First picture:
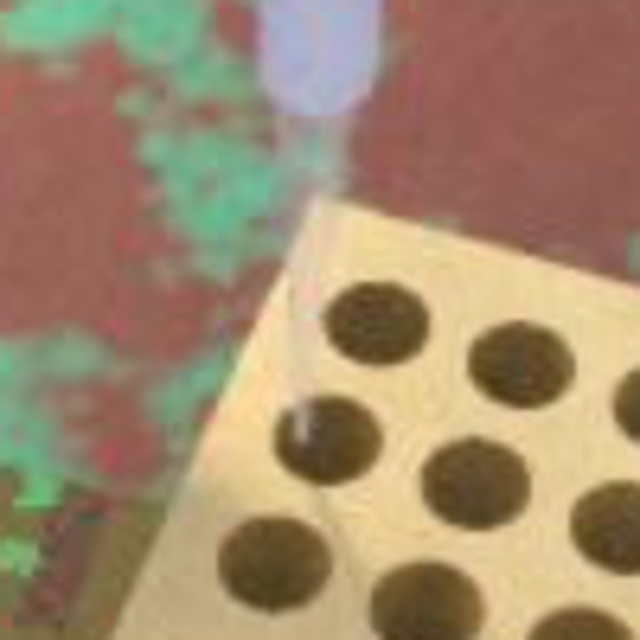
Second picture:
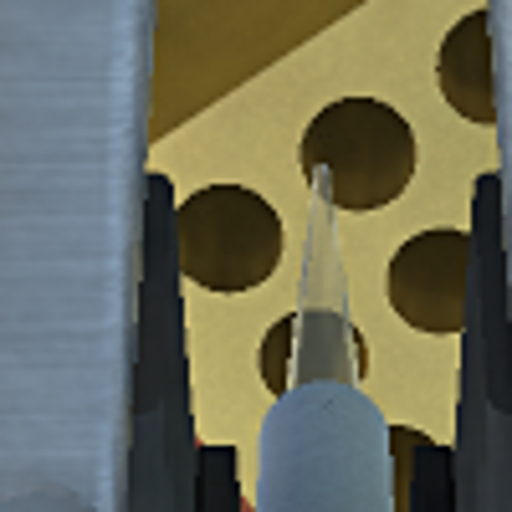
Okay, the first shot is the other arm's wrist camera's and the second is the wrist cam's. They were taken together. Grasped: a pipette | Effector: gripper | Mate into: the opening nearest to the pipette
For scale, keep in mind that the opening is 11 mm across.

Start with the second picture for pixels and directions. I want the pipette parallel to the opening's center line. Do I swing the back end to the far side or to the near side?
Near side

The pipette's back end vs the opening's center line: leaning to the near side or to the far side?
Far side
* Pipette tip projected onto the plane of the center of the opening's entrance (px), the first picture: (300, 458)
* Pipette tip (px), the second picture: (321, 169)

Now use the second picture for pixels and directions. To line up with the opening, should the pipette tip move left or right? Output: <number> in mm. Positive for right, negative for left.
+3

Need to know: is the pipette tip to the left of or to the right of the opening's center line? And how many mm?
Left, 3 mm
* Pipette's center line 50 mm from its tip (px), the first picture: (316, 90)
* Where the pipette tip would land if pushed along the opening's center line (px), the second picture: (321, 156)
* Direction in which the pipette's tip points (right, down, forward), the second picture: [-0.02, -0.59, 0.81]
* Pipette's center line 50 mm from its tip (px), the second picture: (324, 423)
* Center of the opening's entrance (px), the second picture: (358, 155)
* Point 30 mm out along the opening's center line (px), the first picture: (332, 243)
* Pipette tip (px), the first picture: (300, 438)
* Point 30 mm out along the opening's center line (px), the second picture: (364, 280)
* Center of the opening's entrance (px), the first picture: (327, 439)
